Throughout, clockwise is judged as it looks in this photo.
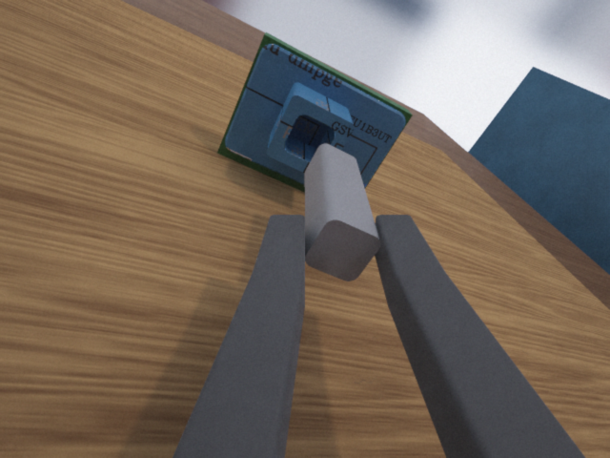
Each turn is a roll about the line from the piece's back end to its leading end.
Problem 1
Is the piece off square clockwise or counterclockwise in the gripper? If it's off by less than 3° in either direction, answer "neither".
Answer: Clockwise

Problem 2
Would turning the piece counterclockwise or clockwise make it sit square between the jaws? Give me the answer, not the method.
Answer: Counterclockwise
